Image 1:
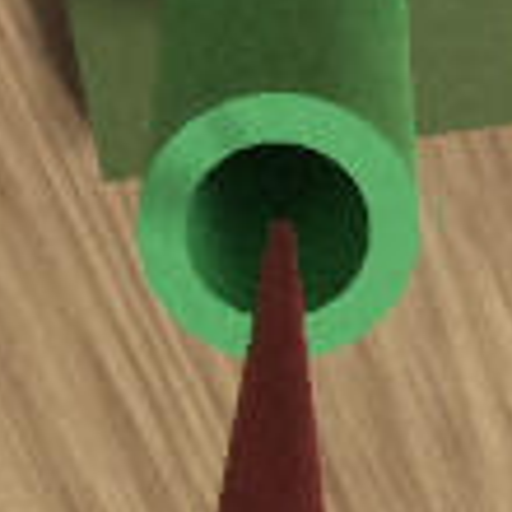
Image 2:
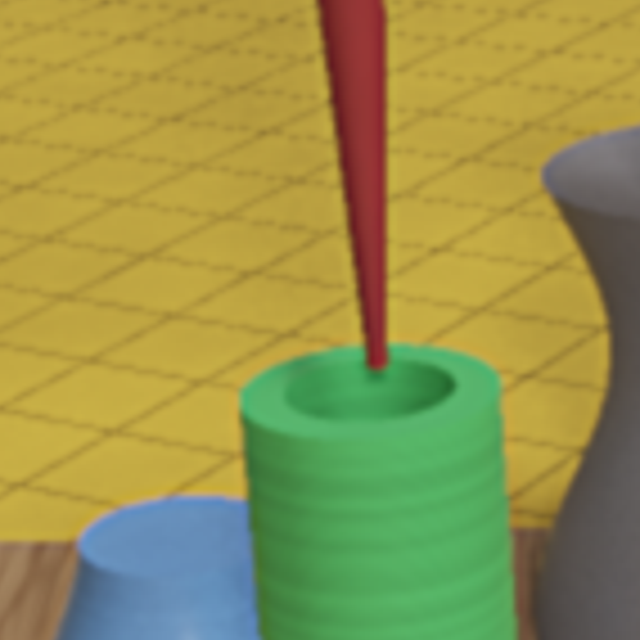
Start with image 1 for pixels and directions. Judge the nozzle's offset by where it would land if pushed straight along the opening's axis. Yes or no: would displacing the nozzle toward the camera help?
No
